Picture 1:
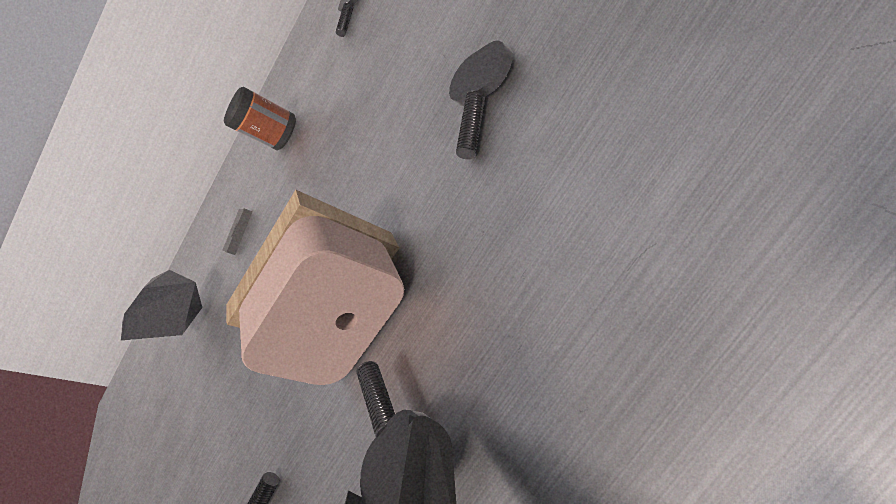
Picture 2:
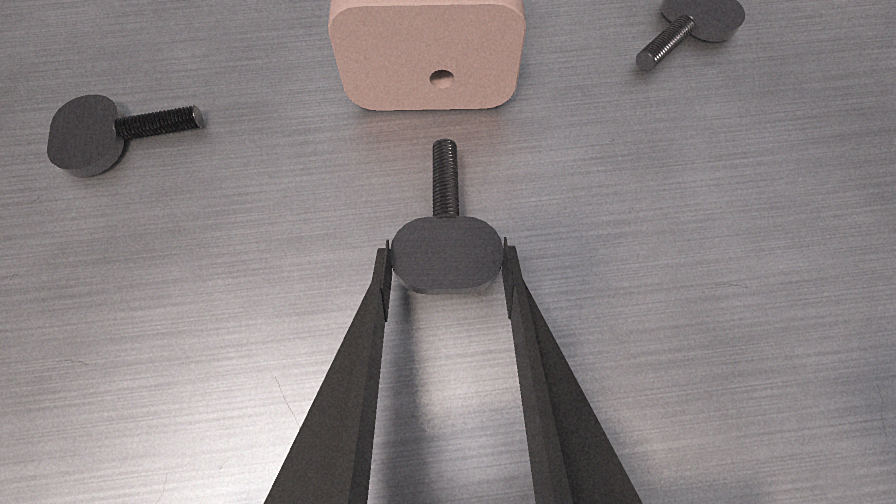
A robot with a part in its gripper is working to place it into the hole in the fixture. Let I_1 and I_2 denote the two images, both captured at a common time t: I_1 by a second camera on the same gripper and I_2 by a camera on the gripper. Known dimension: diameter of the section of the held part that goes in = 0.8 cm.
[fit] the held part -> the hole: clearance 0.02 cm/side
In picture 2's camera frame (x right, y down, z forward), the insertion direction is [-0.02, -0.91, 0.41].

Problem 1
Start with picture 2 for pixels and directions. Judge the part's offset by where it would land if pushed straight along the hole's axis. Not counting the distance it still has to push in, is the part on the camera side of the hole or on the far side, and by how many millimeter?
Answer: On the far side, 2.3 mm.
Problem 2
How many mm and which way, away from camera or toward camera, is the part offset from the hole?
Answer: 2.3 mm away from the camera.
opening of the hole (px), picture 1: [346, 321]
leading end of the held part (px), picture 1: [367, 368]
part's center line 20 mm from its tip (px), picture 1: [382, 414]
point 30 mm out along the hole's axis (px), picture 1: [364, 378]
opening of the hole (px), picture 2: [442, 79]
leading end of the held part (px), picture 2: [444, 145]
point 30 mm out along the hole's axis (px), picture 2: [443, 153]
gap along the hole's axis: 25.2 mm
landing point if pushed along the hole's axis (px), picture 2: [443, 83]
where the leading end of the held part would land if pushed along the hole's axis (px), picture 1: [352, 322]
